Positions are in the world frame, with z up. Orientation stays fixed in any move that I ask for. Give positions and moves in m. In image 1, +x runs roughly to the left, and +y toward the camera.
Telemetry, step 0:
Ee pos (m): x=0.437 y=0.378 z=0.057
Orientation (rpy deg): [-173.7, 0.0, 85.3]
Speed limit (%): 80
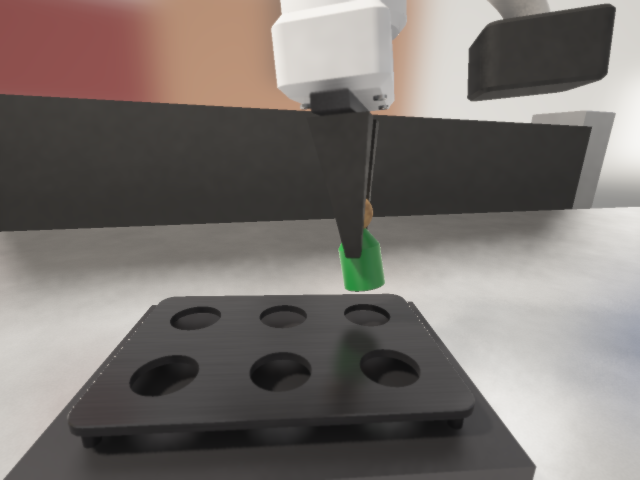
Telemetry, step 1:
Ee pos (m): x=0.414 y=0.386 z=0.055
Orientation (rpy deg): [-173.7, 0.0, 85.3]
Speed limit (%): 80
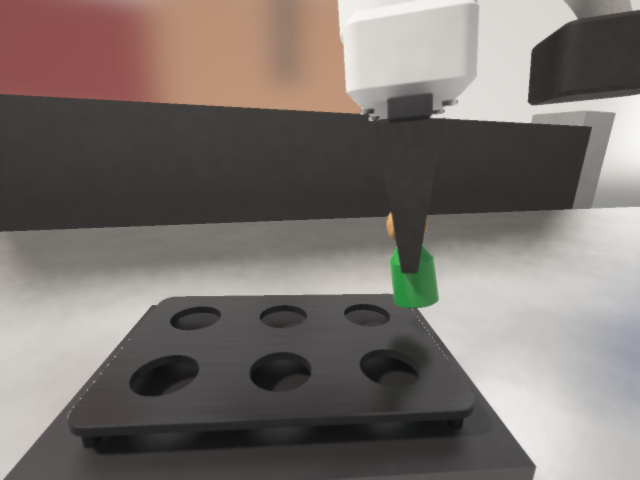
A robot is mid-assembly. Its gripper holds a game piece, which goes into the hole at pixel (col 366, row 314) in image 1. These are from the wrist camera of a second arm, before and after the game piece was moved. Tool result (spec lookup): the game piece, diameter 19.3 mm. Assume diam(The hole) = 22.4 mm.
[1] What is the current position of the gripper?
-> x=0.414 y=0.386 z=0.055
